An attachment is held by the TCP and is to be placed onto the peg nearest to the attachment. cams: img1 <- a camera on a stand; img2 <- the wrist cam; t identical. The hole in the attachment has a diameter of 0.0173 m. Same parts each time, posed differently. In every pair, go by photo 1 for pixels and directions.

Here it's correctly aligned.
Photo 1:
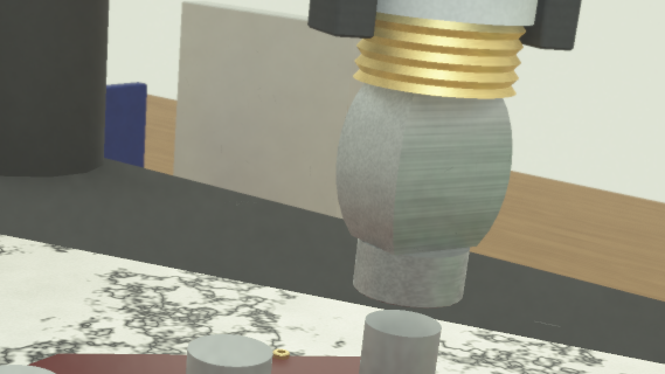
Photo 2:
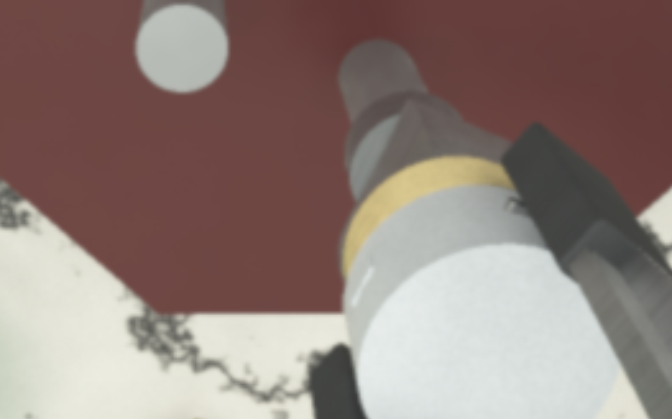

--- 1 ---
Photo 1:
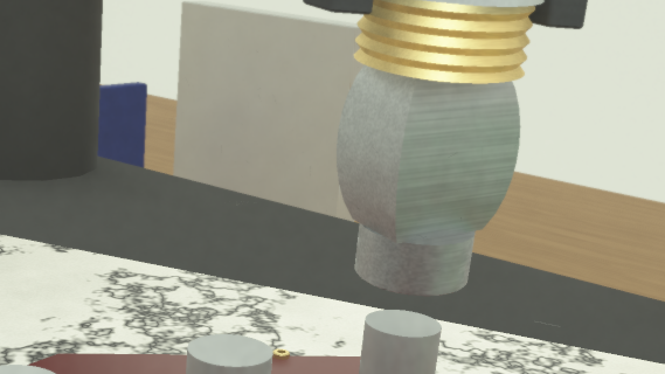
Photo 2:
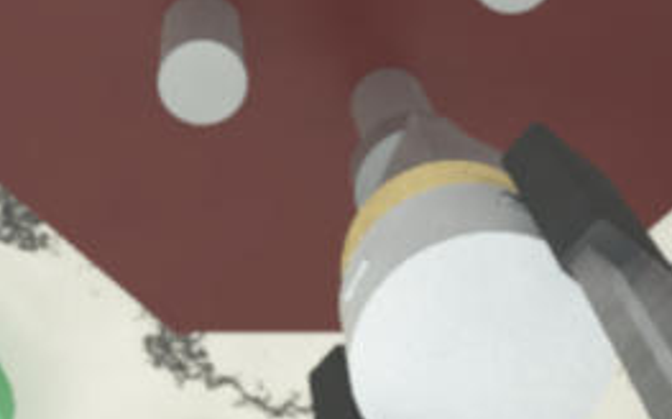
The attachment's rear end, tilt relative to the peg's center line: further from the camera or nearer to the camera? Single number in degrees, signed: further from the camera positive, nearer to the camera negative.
-4.6

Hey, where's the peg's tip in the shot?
(403, 322)

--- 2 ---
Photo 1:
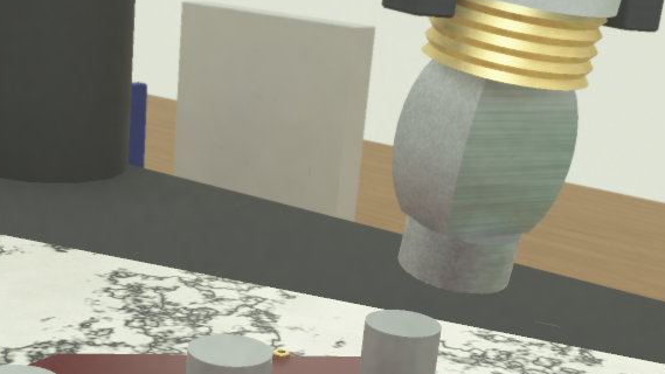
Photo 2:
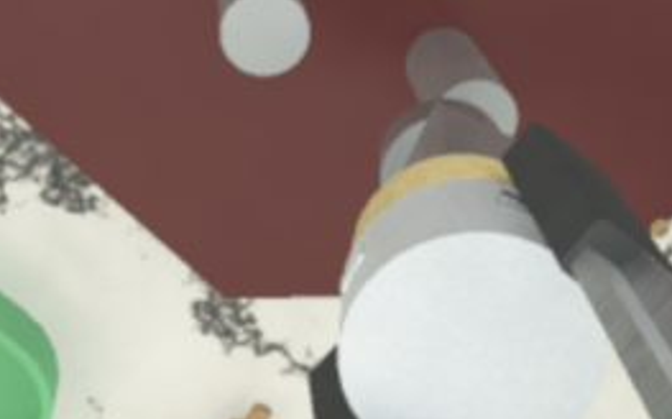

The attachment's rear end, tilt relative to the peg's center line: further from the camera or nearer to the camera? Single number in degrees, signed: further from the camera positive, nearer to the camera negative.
-4.7

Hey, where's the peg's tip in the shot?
(403, 322)

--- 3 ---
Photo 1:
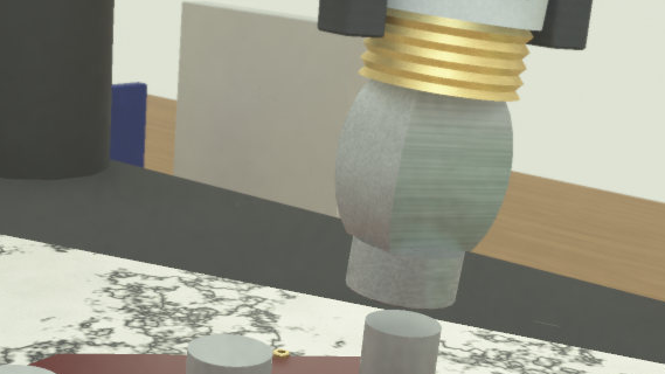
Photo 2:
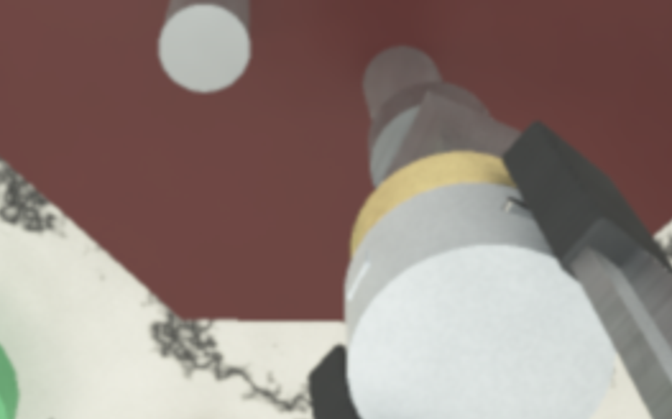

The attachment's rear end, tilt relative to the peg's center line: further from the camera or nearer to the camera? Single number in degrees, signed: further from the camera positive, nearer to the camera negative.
1.7

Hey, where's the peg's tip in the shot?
(403, 322)
